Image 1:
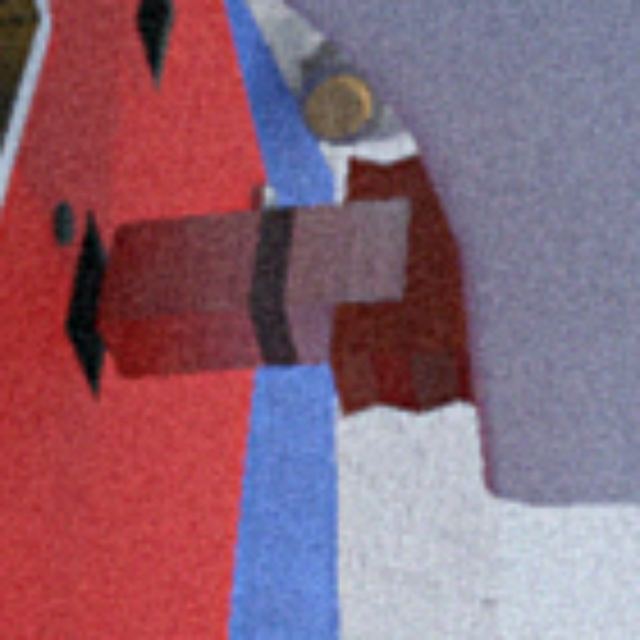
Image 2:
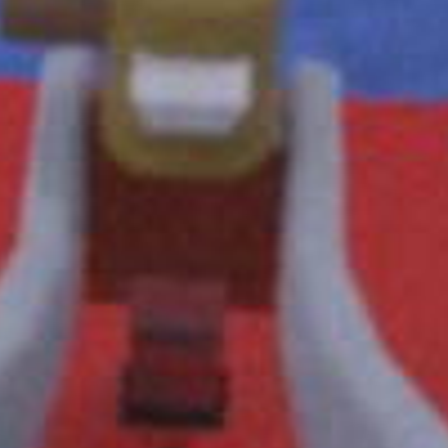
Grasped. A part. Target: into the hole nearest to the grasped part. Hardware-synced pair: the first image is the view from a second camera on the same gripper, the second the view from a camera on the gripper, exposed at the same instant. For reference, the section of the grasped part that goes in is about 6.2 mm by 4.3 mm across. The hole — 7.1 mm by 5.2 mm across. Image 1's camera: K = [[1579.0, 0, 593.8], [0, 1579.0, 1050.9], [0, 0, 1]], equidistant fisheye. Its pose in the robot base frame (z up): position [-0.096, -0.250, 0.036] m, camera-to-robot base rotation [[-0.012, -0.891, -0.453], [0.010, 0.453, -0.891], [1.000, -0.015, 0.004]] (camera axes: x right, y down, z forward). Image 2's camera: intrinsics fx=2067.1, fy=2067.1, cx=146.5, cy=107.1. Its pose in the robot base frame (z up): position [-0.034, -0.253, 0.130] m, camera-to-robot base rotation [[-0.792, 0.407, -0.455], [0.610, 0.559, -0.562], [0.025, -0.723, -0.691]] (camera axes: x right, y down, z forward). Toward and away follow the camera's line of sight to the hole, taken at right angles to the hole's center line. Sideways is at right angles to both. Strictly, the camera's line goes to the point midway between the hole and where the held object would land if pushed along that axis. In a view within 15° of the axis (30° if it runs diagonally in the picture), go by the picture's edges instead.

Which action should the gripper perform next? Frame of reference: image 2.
It's lined up and straight, so slide it straight in.
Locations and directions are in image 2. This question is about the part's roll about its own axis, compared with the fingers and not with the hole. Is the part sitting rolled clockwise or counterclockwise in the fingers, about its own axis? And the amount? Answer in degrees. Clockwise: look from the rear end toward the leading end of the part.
0.0°
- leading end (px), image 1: (116,301)
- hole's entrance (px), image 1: (92,304)
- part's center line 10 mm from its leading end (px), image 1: (329,283)
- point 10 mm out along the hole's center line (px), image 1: (303,285)
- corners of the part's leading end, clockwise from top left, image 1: (114,223), (136,281), (119,380), (94,323)
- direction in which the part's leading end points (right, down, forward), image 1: [-1.00, 0.02, 0.00]
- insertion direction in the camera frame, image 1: [-1.00, 0.02, 0.00]
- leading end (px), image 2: (174,385)
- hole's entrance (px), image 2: (173,395)
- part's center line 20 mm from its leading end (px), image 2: (184,188)
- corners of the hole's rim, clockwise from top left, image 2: (125,364), (224,370), (222,427), (121,421)
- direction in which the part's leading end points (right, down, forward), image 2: [-0.03, 0.72, 0.69]
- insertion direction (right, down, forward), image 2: [-0.03, 0.72, 0.69]
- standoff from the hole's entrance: 1.2 mm
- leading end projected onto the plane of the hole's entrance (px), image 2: (173,395)
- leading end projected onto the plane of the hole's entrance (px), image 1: (92,304)
